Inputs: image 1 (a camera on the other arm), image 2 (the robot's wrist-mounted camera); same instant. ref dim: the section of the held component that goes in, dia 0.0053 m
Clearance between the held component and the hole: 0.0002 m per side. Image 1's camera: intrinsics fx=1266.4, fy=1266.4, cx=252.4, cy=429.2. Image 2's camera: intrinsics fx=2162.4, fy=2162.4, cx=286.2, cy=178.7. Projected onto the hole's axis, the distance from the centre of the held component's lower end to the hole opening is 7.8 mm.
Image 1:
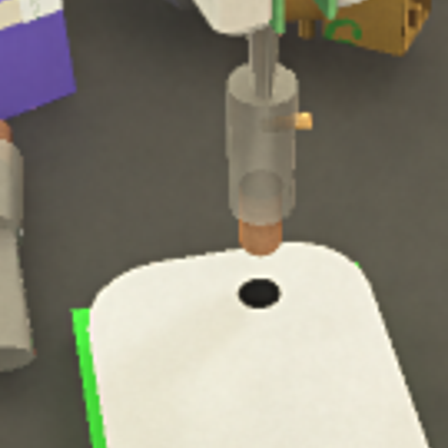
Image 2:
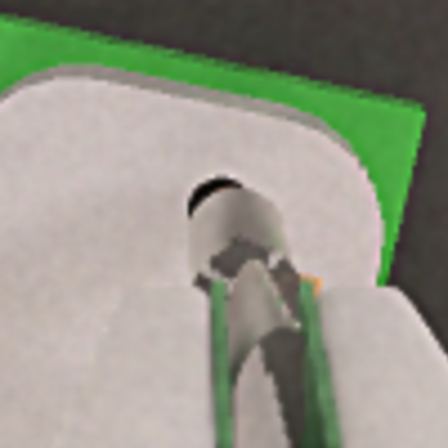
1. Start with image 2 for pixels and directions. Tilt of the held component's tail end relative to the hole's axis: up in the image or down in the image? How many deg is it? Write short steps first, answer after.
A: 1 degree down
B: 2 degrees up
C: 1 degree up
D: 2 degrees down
Tip at (232, 216)
30 mm back along its center line: (251, 320)
If it were straight, that would be at (240, 307)
The difference has a component of 13.0 px down in the image
At about 14.11 px/mm, that's 13.0 / 14.11 = 0.9 mm
Its tail end leans asin(0.9 / 30) = 2° that way, so its tip points up in the image
So: D
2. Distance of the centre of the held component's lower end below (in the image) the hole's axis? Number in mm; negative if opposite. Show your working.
Tip at (232, 216), hole at (221, 210)
Gap along the axis ≈ 7.8 mm
Pushed straight in, it lands at (231, 198)
Its miss has a component of 12.2 px up in the image
Scale that way ≈ 11.41 px/mm
Offset = 12.2 / 11.41 = 1.1 mm
So: -1.1
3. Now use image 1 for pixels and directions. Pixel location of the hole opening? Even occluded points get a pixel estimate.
(259, 293)
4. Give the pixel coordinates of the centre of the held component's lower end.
(260, 242)
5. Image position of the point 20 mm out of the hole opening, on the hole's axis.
(254, 174)
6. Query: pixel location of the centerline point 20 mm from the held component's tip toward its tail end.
(262, 116)
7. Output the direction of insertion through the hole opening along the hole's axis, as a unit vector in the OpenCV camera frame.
[0.03, 0.63, 0.78]
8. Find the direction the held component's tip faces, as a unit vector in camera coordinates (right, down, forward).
[0.00, 0.61, 0.79]
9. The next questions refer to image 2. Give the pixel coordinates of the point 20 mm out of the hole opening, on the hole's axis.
(224, 263)
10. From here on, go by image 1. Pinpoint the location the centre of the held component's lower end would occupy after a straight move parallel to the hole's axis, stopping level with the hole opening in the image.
(262, 286)
